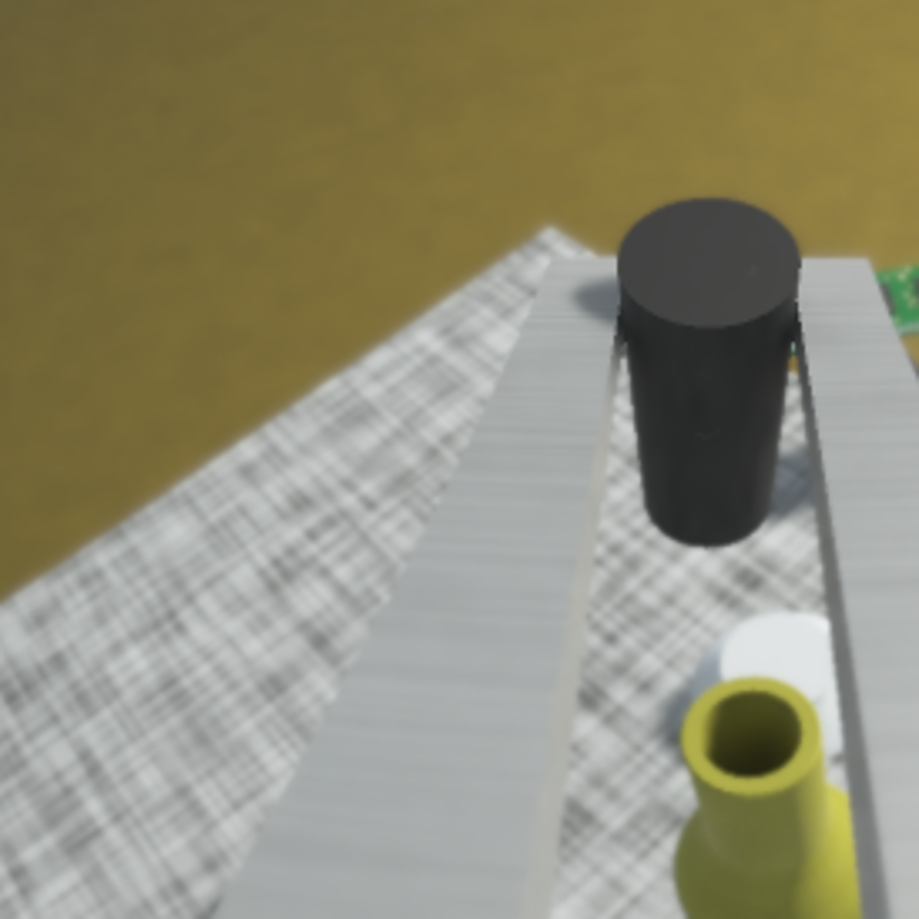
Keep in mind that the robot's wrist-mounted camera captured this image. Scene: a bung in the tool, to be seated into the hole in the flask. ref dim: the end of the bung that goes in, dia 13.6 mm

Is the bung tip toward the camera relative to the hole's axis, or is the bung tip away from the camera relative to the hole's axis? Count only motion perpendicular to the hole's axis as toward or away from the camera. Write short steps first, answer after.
Tip at (707, 495), hole at (750, 733)
Gap along the axis ≈ 65.5 mm
Pushed straight in, it lands at (759, 765)
Its miss has a component of 33.0 px toward the camera
Scale that way ≈ 6.25 px/mm
Offset = 33.0 / 6.25 = 5.3 mm
=> Toward
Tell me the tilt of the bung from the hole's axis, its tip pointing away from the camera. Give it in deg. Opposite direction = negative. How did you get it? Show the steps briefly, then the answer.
Tip at (707, 495)
30 mm back along its center line: (708, 284)
If it were straight, that would be at (668, 275)
The difference has a component of 14.2 px toward the camera
At about 8.5 px/mm, that's 14.2 / 8.5 = 1.7 mm
Its tail end leans asin(1.7 / 30) = 3° that way, so its tip points away from the camera
=> 3
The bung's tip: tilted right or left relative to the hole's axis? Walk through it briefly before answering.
Tip at (707, 495)
30 mm back along its center line: (708, 284)
If it were straight, that would be at (668, 275)
The difference has a component of 38.3 px right
At about 12.47 px/mm, that's 38.3 / 12.47 = 3.1 mm
Its tail end leans asin(3.1 / 30) = 6° that way, so its tip points left
=> Left
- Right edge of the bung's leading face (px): (771, 486)
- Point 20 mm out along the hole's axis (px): (737, 668)
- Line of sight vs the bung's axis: 34 degrees
